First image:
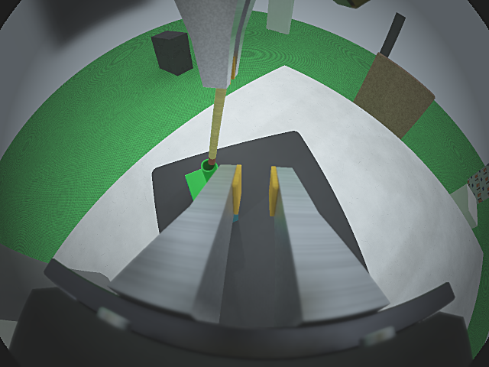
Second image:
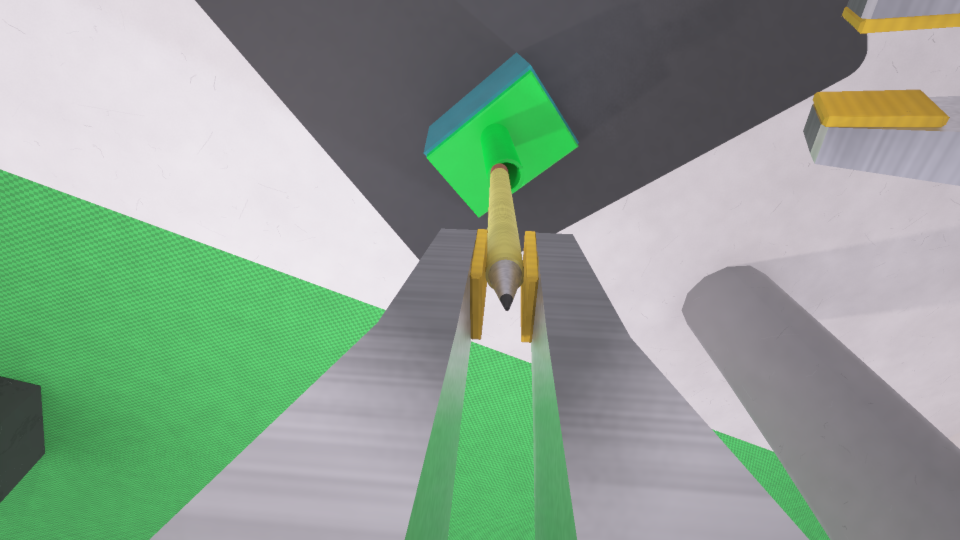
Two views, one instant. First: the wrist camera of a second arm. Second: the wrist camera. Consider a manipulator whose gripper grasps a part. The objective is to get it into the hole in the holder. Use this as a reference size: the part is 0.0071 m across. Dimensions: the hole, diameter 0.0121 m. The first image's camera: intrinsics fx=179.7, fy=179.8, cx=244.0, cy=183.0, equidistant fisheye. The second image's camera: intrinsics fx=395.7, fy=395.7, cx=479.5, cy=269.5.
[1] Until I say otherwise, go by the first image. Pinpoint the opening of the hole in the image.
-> (208, 165)
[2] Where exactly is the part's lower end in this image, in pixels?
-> (211, 162)
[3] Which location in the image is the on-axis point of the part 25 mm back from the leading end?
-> (213, 147)
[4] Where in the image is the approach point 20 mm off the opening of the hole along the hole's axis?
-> (205, 153)
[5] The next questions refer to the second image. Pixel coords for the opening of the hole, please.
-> (506, 177)
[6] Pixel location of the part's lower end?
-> (499, 171)
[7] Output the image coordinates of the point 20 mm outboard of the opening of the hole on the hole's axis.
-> (511, 197)
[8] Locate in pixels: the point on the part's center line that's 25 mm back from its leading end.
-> (499, 185)
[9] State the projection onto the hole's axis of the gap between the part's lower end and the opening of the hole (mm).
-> 0.6
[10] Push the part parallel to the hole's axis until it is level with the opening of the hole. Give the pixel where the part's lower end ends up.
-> (499, 171)
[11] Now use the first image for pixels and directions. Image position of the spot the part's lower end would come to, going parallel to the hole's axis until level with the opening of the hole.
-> (211, 163)
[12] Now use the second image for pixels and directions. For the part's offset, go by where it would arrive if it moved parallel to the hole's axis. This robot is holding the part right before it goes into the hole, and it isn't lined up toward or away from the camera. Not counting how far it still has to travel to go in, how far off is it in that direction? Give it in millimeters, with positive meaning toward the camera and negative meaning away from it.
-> +3.3 mm
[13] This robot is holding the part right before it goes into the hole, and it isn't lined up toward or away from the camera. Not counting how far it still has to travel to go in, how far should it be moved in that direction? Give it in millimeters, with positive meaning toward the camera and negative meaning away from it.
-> -3.3 mm
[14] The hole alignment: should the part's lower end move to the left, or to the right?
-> right
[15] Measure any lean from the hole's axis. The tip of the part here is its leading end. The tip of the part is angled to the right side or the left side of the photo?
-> It is angled to the right side.
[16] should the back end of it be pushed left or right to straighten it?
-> right
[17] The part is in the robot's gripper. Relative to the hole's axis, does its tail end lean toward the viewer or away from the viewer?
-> toward
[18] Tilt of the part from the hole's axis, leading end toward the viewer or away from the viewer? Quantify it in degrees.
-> 11 deg away
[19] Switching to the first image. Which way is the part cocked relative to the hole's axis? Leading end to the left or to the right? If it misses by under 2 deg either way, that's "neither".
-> left
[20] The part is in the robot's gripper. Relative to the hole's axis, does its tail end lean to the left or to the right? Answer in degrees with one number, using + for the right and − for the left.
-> +11
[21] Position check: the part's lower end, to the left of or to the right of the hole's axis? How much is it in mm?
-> 3.7 mm right
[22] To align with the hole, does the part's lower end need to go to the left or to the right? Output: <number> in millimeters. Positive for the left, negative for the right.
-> +3.7
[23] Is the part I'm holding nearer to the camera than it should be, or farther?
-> It's farther than it should be.
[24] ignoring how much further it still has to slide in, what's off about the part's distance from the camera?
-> it's too far
